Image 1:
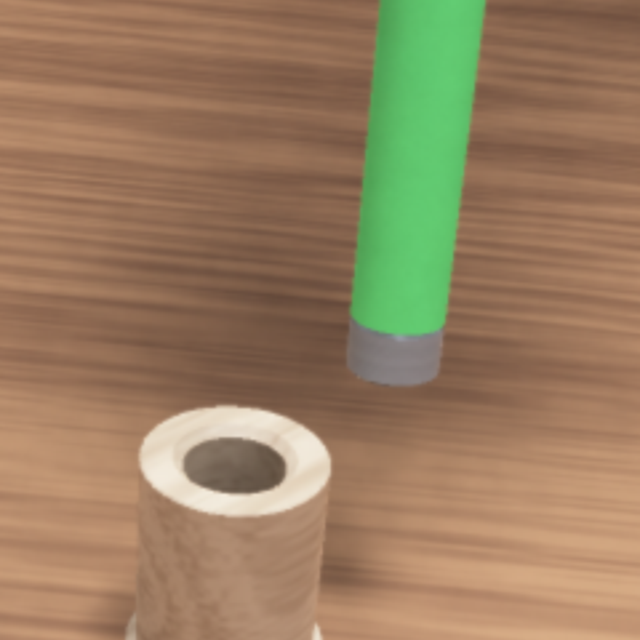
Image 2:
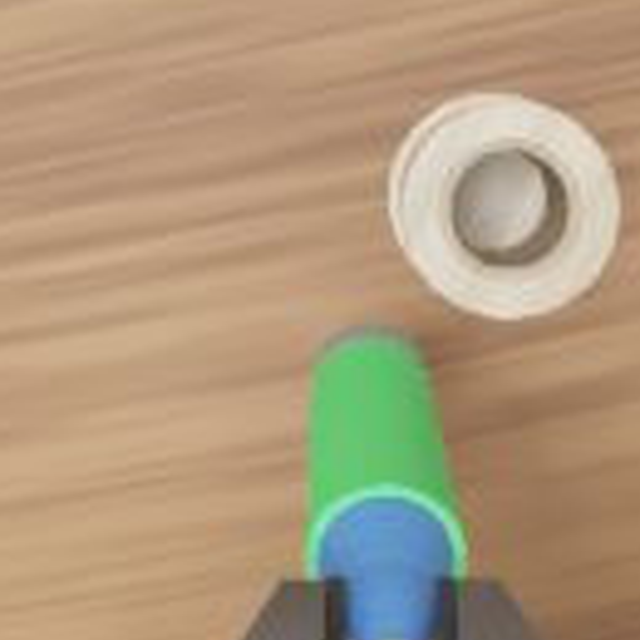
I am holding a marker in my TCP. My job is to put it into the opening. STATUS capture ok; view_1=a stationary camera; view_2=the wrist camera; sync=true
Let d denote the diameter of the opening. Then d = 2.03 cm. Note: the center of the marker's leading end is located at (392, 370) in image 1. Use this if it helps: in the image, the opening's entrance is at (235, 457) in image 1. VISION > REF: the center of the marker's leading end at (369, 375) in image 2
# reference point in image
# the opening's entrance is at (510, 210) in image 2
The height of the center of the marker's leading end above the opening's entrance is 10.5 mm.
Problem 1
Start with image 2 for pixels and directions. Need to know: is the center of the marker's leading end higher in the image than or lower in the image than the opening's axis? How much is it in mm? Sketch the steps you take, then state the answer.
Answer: Leading end at (369, 375), opening at (510, 210)
Gap along the axis ≈ 10.5 mm
Pushed straight in, it lands at (369, 365)
Its miss has a component of 154.7 px toward the bottom of the picture
Scale that way ≈ 5.93 px/mm
Offset = 154.7 / 5.93 = 26.1 mm
Answer: lower, 26.1 mm
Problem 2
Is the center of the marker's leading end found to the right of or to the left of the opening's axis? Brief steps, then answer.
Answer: Leading end at (369, 375), opening at (510, 210)
Gap along the axis ≈ 10.5 mm
Pushed straight in, it lands at (369, 365)
Its miss has a component of 141.2 px to the left
Scale that way ≈ 5.98 px/mm
Offset = 141.2 / 5.98 = 23.6 mm
Answer: left
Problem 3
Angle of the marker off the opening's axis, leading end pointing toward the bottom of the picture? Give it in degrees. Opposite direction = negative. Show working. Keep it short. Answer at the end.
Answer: Leading end at (369, 375)
50 mm back along its center line: (378, 478)
If it were straight, that would be at (364, 435)
The difference has a component of 43.7 px toward the bottom of the picture
At about 7.42 px/mm, that's 43.7 / 7.42 = 5.9 mm
Its tail end leans asin(5.9 / 50) = 7° that way, so its leading end points toward the top of the picture
Answer: -7
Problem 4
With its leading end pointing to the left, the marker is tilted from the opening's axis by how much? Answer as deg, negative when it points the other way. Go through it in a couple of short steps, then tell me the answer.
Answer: Leading end at (369, 375)
50 mm back along its center line: (378, 478)
If it were straight, that would be at (364, 435)
The difference has a component of 13.7 px to the right
At about 7.67 px/mm, that's 13.7 / 7.67 = 1.8 mm
Its tail end leans asin(1.8 / 50) = 2° that way, so its leading end points to the left
Answer: +2
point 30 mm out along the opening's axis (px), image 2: (526, 221)
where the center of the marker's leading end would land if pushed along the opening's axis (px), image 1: (386, 415)
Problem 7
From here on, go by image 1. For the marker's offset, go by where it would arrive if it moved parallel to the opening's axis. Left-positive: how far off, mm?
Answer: -28.8 mm
